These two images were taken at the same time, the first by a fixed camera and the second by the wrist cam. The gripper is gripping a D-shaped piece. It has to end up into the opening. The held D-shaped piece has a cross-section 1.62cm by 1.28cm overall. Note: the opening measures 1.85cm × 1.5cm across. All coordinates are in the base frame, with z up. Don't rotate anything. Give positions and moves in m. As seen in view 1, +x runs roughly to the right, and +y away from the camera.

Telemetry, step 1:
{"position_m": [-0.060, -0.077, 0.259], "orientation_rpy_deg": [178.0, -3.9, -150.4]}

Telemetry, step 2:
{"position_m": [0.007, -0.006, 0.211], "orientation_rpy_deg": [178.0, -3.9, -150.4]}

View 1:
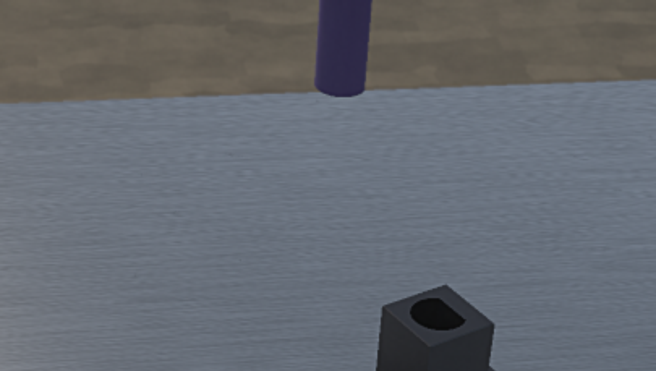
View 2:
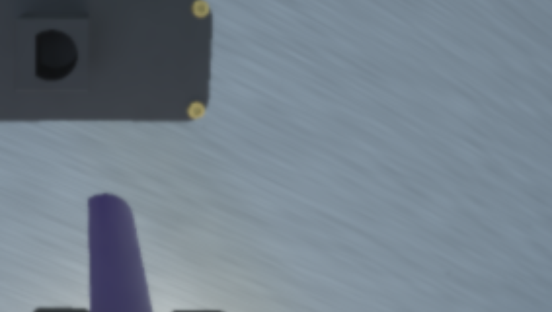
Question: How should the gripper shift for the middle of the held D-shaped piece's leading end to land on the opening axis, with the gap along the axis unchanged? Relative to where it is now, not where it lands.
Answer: [0.034, -0.025, 0.000]

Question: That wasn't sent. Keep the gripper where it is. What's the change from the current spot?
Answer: [0.000, 0.000, 0.000]

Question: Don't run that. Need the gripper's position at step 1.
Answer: [-0.060, -0.077, 0.259]
